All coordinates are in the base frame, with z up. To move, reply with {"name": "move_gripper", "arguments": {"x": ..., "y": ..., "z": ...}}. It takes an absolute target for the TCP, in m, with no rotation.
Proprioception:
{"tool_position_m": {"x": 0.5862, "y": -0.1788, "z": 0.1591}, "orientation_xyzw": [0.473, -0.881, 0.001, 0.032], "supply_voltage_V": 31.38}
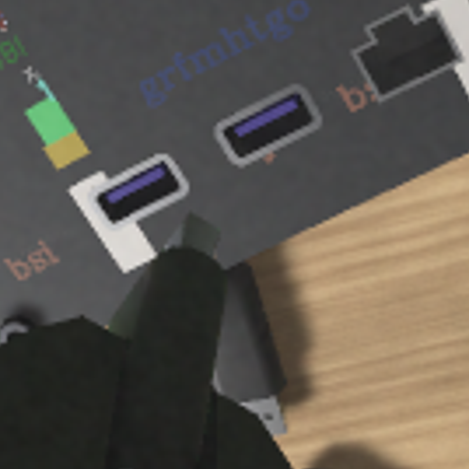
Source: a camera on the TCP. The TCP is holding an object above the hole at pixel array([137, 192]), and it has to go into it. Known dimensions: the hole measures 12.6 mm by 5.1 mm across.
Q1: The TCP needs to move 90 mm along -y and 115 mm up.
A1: {"name": "move_gripper", "arguments": {"x": 0.5862, "y": -0.2688, "z": 0.2741}}

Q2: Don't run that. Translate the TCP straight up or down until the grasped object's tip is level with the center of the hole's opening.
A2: {"name": "move_gripper", "arguments": {"x": 0.5862, "y": -0.1788, "z": 0.1305}}
